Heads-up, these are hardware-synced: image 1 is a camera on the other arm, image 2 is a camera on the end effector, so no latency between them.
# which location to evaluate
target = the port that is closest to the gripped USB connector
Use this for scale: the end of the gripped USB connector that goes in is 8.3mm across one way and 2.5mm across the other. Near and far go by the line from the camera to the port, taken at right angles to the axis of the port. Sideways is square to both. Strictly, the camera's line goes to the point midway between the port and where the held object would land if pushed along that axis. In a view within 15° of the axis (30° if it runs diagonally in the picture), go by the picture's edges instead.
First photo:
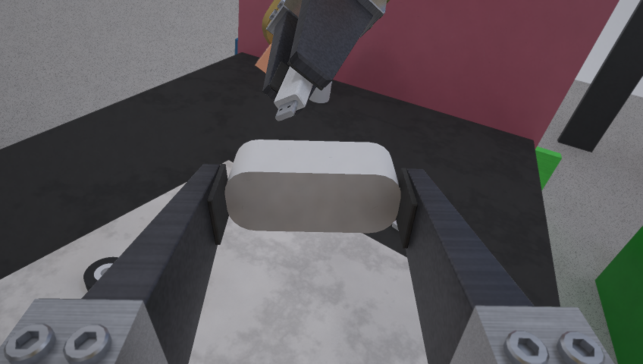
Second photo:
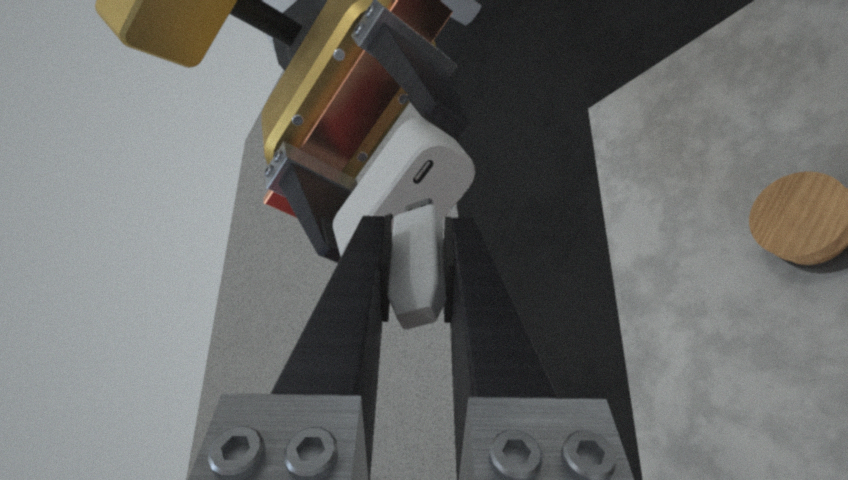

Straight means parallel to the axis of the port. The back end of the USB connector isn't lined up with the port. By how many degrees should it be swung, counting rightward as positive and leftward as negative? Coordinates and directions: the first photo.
-7.9°
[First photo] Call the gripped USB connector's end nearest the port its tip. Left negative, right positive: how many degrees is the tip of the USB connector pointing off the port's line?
-7.9°
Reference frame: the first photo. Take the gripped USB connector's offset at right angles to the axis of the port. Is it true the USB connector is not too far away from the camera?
Yes
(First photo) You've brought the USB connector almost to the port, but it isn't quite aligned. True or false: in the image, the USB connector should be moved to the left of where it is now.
True
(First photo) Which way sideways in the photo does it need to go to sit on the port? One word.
left
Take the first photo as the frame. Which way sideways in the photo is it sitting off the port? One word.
right
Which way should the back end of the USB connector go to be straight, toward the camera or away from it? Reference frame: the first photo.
Away from the camera, by 14.8°.
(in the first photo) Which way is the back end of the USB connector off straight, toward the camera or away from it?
Toward the camera, by 14.8°.
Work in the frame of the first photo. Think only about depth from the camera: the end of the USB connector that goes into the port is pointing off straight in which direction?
Away from the camera
